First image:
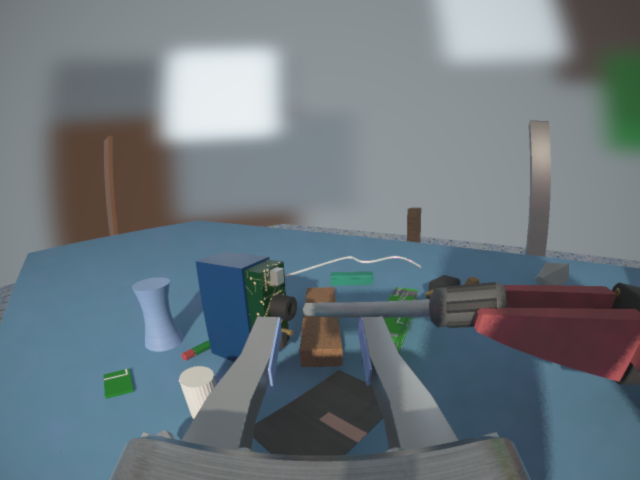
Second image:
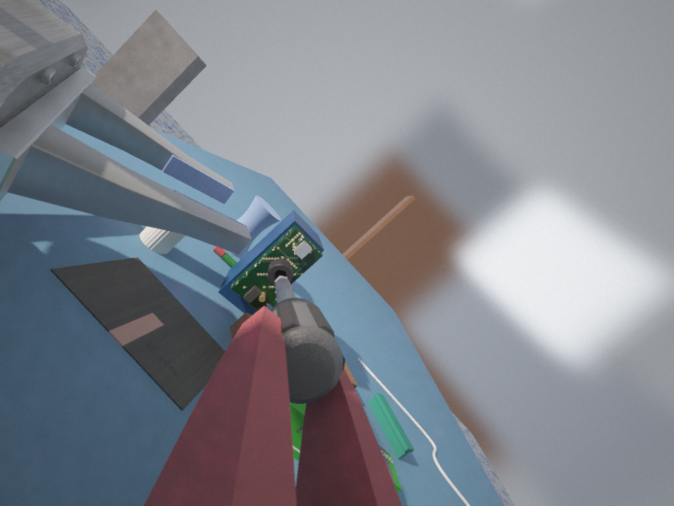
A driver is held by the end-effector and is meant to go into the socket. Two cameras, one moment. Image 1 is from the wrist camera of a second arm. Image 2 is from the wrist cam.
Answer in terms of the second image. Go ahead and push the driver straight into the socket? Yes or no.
No. Tilt the driver's rear end 3.3° to the left and 12.7° away from the viewer, pivoting on its tip. Shift the driver 1.4 mm to the left. Then push it straight in.
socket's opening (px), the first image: x=291, y=308
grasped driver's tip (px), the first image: x=306, y=309
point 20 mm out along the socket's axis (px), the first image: x=317, y=313
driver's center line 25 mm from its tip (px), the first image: x=338, y=310
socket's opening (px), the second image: x=280, y=276
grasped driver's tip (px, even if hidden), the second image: x=281, y=282
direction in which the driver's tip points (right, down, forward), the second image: [-0.24, -0.08, 0.97]
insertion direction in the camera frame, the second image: [-0.16, -0.30, 0.94]
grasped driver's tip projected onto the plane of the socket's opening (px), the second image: x=282, y=275
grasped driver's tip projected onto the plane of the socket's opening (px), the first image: x=291, y=306
